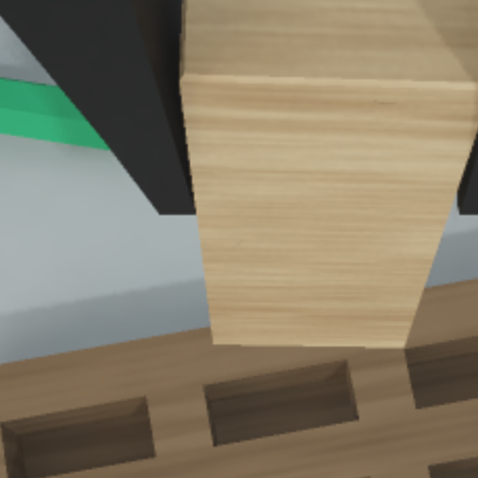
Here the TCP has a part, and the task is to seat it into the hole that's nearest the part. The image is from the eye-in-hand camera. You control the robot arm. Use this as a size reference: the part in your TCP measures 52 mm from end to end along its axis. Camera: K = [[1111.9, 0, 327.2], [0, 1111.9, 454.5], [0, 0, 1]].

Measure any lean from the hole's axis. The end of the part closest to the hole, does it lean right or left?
It leans left.

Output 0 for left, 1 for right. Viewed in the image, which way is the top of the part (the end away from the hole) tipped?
1

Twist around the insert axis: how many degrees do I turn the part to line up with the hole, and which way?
10.6°, counterclockwise

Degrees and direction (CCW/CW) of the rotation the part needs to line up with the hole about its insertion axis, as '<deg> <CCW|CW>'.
10.6 CCW

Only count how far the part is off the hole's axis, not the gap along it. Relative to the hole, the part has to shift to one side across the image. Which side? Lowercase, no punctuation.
left

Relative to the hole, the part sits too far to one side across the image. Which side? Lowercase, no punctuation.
right

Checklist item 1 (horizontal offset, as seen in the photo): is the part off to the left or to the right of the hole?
Right

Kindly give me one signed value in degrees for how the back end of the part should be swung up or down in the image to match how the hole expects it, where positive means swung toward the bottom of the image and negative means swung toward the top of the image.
+5.0°

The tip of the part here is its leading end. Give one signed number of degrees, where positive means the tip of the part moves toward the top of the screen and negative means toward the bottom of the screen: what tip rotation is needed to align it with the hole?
5.0

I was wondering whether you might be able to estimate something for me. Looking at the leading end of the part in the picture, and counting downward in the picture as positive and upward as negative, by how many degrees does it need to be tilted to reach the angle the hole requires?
-5.0°

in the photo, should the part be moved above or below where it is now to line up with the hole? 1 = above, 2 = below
2

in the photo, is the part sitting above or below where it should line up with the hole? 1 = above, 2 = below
1

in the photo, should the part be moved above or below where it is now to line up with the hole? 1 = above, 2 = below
2
